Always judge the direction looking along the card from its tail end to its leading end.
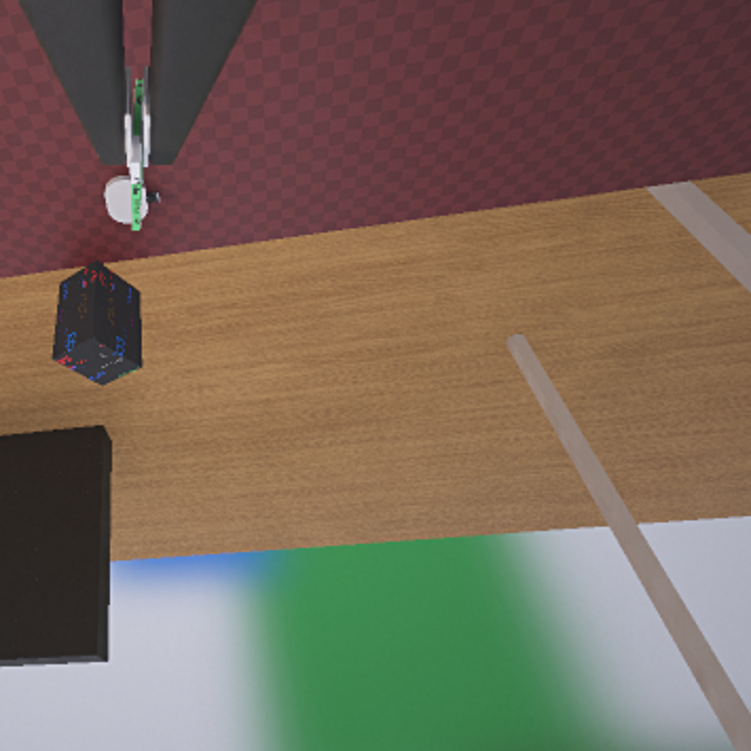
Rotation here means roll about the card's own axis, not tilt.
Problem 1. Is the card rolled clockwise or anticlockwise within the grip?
Clockwise
